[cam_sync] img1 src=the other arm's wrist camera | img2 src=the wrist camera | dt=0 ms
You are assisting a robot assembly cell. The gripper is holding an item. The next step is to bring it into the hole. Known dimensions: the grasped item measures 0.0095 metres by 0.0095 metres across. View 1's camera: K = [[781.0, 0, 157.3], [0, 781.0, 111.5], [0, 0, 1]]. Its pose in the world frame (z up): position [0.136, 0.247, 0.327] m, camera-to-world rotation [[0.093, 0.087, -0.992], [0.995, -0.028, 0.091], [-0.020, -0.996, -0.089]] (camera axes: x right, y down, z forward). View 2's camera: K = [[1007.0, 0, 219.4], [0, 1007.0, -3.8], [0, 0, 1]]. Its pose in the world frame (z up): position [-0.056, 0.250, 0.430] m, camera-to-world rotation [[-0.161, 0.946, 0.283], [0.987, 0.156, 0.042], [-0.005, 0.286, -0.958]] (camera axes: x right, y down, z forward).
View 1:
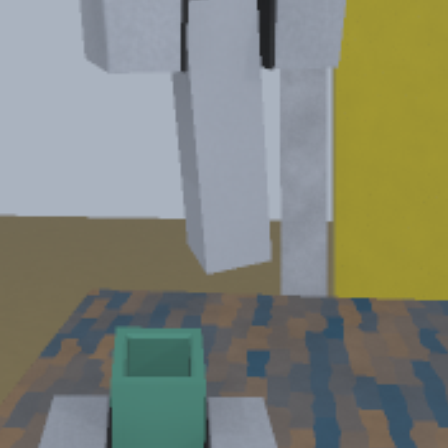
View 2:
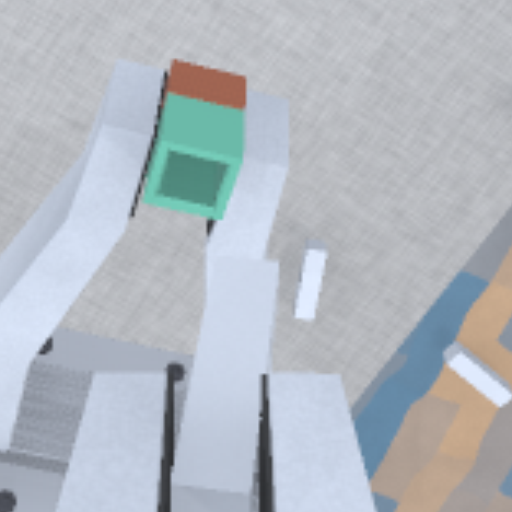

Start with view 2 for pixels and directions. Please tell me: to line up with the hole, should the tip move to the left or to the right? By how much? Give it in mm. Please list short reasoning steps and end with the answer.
Tip at (246, 282), hole at (192, 181)
Gap along the axis ≈ 18.4 mm
Pushed straight in, it lands at (249, 199)
Its miss has a component of 58.0 px to the right
Scale that way ≈ 6.03 px/mm
Offset = 58.0 / 6.03 = 9.6 mm
So: Left, 9.6 mm

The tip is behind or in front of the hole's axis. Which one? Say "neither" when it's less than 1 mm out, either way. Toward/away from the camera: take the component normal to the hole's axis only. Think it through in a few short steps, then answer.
View 2: tip at (246, 282), hole at (192, 181)
View 1: tip at (228, 251), hole at (158, 354)
Let g be the gap along the axis, d the offset away from view 2's camera, and s the offset to the right in view 2
s ≈ 9.6 mm
In view 2 it looks 14.0 mm out along the axis: 0.65 g + 0.76 d - 0.03 s = 14.0
In view 1 it looks 14.2 mm out along the axis: 0.81 g - 0.58 d + 0.12 s = 14.2
Solving: g = 18.3 mm, d = 3.1 mm
So: Behind

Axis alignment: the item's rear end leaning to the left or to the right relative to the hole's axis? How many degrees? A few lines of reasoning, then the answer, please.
Tip at (246, 282)
30 mm back along its center line: (219, 455)
If it were straight, that would be at (241, 461)
The difference has a component of 22.9 px to the left
At about 8.0 px/mm, that's 22.9 / 8.0 = 2.9 mm
Its rear end leans asin(2.9 / 30) = 6° that way, so its tip points to the right
So: Left, 6°

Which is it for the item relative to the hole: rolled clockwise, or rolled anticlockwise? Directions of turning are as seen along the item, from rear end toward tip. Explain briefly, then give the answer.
Across its tip, its midline runs from (215, 278) to (278, 285)
Matched to the hole, that would run from (216, 273) to (277, 291)
So it's rolled about 14° anticlockwise
So: Anticlockwise
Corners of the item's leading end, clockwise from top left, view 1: (187, 243), (247, 231), (271, 260), (206, 274)
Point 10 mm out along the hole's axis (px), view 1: (158, 297)
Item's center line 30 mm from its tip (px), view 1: (213, 51)
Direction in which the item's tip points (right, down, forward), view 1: [0.10, 0.94, 0.32]
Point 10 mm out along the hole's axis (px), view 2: (187, 223)
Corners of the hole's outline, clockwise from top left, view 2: (170, 152), (228, 166), (213, 209), (156, 196)
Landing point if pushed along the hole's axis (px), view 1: (224, 358)

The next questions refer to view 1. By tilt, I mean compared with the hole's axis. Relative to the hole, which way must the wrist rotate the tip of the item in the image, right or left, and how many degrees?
Left, 6 degrees

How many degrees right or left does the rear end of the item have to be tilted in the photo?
6° right.
